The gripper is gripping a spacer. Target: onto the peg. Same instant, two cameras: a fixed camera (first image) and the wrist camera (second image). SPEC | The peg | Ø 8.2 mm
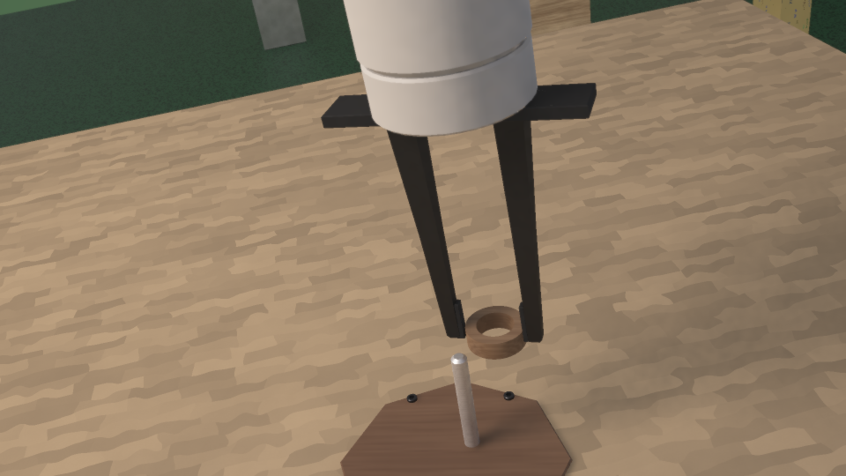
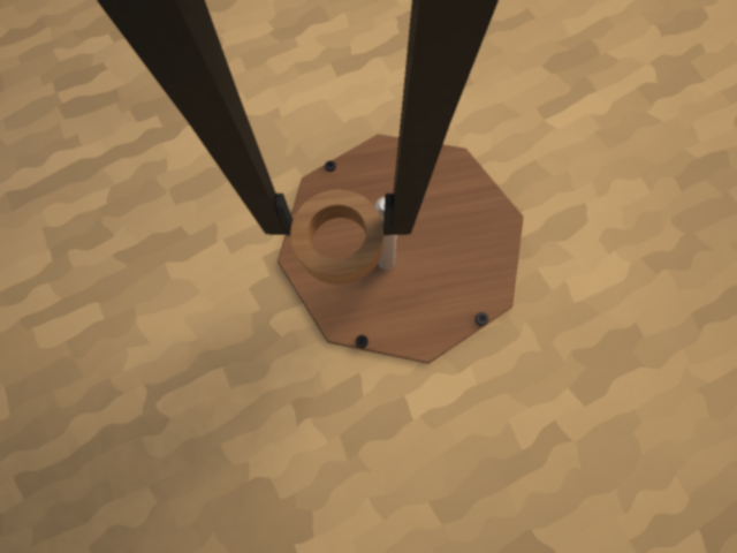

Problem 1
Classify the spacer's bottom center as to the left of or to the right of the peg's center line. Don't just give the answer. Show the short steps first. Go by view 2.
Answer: Bottom at [339, 243], peg at [386, 204]
Gap along the axis ≈ 0.1 mm
Pushed straight on, it lands at [339, 243]
Its miss has a component of 51.0 px to the left
Scale that way ≈ 2.84 px/mm
Offset = 51.0 / 2.84 = 18.0 mm
So: left

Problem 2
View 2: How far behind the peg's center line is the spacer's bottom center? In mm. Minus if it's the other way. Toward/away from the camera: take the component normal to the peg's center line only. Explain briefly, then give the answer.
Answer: View 2: bottom at [339, 243], peg at [386, 204]
View 1: bottom at [497, 340], peg at [458, 356]
Let g be the gap along the axis, d the offset away from view 2's camera, and s the offset to the right in view 2
s ≈ -17.9 mm
In view 2 it looks -13.2 mm out along the axis: 0.45 g + 0.89 d + 0.11 s = -13.2
In view 1 it looks 5.0 mm out along the axis: 0.77 g - 0.62 d + 0.17 s = 5.0
Solving: g = 0.2 mm, d = -12.7 mm
So: -12.7
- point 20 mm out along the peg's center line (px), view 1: [453, 324]
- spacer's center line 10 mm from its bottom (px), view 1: [495, 324]
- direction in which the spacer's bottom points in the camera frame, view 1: [0.15, 0.84, 0.53]
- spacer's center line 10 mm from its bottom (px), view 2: [336, 231]
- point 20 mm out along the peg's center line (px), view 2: [387, 175]
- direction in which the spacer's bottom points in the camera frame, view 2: [0.04, 0.31, 0.95]
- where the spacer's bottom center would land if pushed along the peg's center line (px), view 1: [497, 340]

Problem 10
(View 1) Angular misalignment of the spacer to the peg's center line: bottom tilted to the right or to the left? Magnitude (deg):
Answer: 0 degrees
